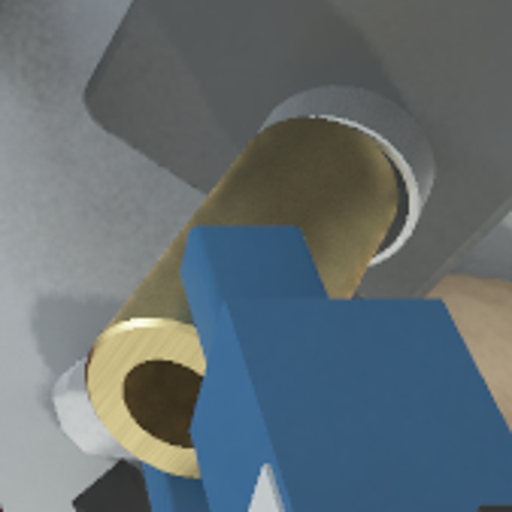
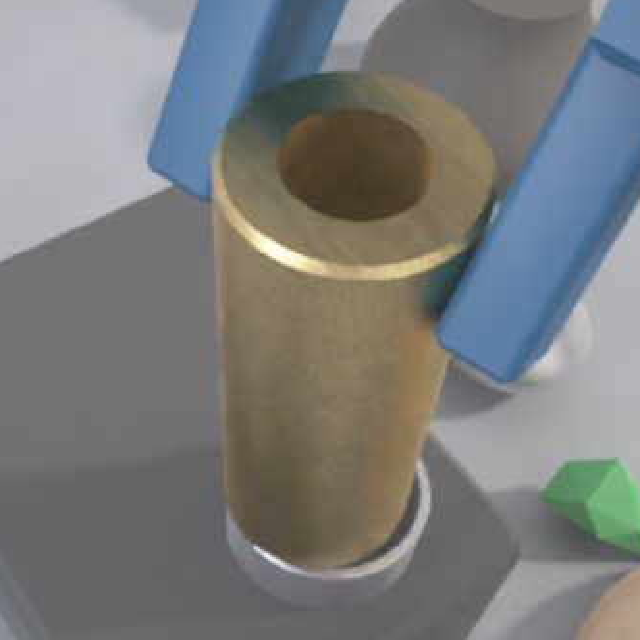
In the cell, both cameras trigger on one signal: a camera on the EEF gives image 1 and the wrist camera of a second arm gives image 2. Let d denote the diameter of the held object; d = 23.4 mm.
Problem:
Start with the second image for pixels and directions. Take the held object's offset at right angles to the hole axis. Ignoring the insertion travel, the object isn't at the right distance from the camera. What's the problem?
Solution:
It's too close to the camera.
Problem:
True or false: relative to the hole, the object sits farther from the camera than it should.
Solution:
False
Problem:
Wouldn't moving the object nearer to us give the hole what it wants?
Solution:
No
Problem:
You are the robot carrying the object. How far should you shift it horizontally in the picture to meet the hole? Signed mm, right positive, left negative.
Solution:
+2 mm
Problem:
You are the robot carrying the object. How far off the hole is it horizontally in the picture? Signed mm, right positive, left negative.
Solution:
-2 mm
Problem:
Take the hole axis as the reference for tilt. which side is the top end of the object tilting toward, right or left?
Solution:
left
